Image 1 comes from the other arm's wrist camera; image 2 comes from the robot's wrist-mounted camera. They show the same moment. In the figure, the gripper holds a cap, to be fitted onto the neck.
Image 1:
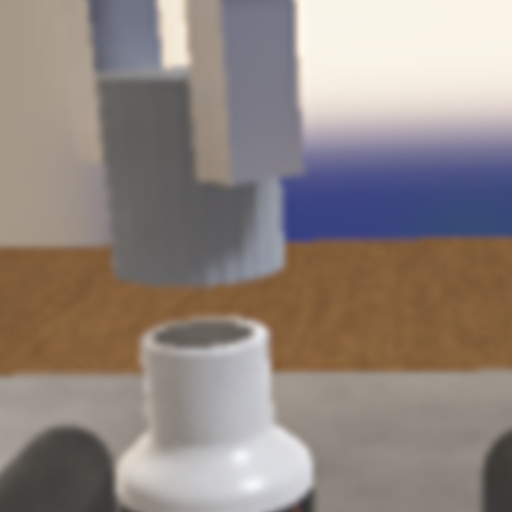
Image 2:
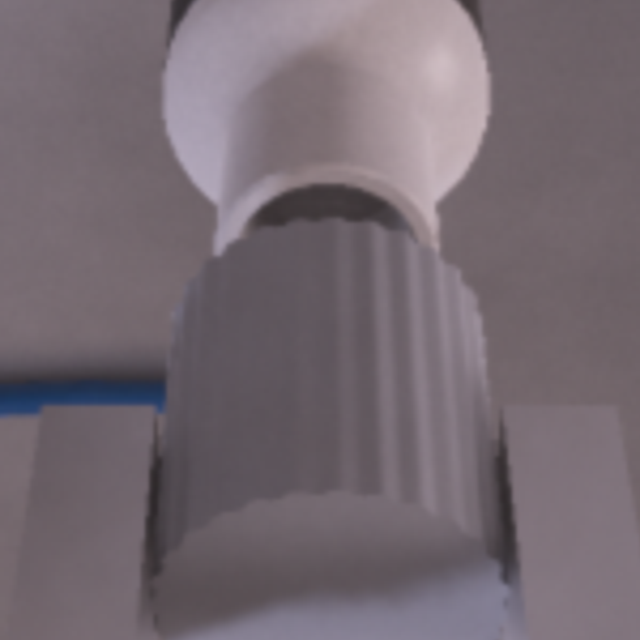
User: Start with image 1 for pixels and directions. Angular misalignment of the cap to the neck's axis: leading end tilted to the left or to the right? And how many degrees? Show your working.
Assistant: Leading end at (199,267)
30 mm back along its center line: (185,83)
If it were straight, that would be at (186,83)
The difference has a component of 0.2 px to the left
At about 6.21 px/mm, that's 0.2 / 6.21 = 0.0 mm
Its back end leans asin(0.0 / 30) = 0° that way
Final answer: 0 degrees
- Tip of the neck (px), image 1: (204,334)
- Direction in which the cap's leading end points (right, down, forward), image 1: [0.04, 0.93, 0.36]
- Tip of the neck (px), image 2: (327,256)
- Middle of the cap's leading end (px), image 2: (326,339)
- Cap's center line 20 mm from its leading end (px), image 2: (328,499)
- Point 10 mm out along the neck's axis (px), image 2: (327,325)
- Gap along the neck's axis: 11.8 mm
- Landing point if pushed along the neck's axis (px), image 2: (326,256)
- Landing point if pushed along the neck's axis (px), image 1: (204,334)
